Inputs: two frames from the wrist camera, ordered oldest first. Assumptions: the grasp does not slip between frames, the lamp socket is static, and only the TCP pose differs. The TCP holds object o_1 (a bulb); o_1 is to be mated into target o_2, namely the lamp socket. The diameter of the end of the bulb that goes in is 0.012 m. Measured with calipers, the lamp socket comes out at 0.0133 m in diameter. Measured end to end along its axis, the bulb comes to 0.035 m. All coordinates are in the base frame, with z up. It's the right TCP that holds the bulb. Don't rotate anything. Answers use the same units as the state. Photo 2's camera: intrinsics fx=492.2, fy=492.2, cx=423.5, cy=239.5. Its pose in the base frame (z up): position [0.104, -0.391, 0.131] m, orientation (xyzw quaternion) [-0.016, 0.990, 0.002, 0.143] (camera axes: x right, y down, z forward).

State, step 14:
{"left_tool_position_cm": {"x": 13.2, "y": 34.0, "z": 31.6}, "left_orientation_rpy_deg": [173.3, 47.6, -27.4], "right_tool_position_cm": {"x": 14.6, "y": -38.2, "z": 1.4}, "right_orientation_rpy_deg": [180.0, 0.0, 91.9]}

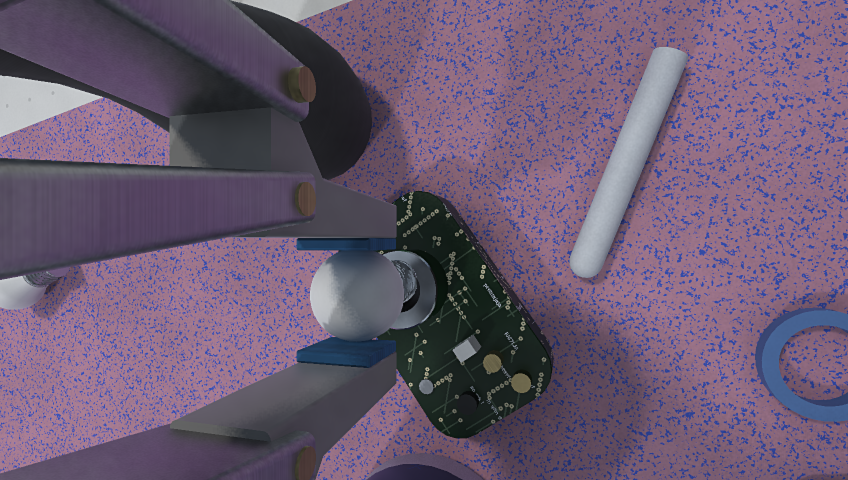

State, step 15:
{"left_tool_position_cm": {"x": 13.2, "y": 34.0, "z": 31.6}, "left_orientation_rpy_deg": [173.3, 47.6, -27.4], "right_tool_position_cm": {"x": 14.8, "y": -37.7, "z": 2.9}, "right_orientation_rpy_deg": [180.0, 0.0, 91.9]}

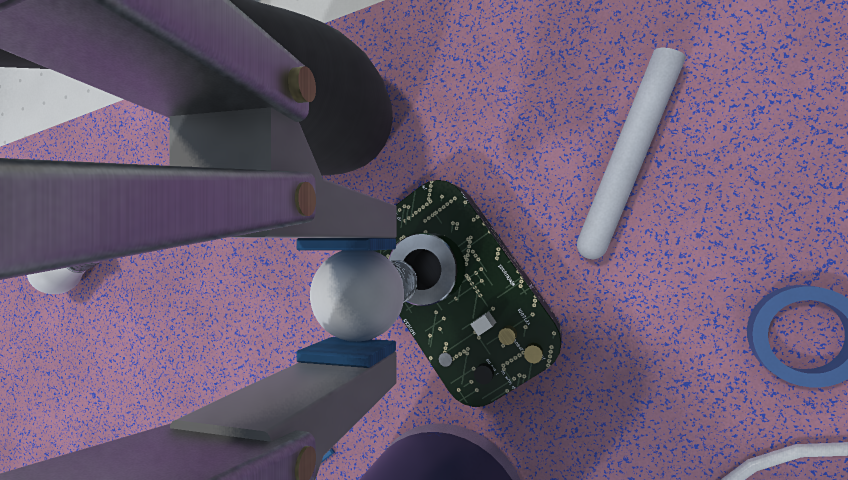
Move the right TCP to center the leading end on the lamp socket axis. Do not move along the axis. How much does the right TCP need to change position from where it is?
{"x": 0.1, "y": -0.2, "z": 0.0}

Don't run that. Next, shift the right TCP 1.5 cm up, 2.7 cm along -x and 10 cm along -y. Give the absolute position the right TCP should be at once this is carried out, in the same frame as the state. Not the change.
{"x": 12.1, "y": -47.7, "z": 4.4}
